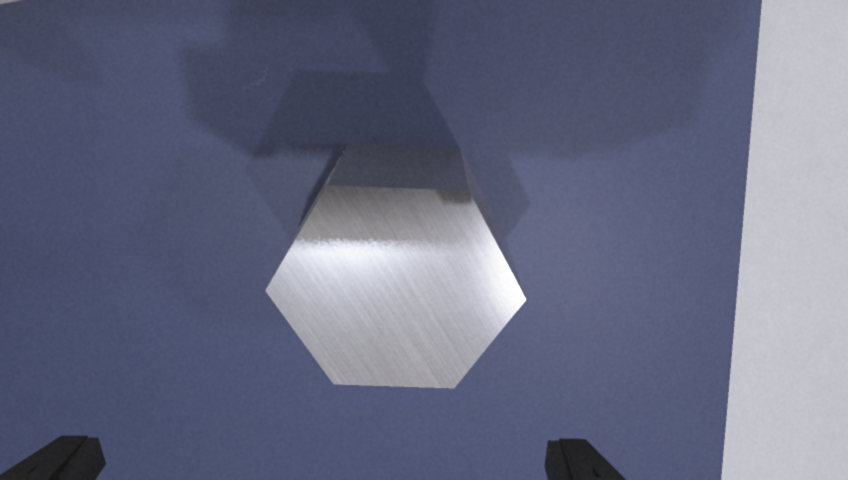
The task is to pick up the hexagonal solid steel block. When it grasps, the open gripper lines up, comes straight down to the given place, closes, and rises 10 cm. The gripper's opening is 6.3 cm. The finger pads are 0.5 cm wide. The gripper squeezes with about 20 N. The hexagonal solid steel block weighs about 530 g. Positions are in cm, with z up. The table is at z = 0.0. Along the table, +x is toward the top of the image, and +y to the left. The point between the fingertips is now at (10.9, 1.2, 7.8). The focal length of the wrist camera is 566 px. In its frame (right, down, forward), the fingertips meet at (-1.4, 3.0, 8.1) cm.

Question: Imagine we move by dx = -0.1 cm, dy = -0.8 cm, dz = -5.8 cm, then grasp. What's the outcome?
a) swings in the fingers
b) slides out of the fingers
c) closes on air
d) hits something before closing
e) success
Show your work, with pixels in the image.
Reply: Open fingertips: (267, 269) and (532, 270)
Their height above the table: 2.0 cm
Way in: clear.
The fingers overlap it by 1.3 cm from their tips.
Width at the pads: 5.5 cm
Once gripped, the pads press on it head-on.
Weight: about 530 g
Center of mass: (399, 261), 0.1 cm horizontally from the middle of where it's gripped
The pads can hold that.
Answer: e

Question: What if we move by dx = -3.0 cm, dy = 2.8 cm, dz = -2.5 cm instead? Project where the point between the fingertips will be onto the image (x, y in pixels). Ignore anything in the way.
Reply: (220, 468)

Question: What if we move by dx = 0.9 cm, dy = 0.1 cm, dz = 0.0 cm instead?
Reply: (314, 400)

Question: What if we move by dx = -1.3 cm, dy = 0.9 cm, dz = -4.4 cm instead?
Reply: (319, 348)

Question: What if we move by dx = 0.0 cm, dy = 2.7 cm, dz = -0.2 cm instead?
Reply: (141, 441)
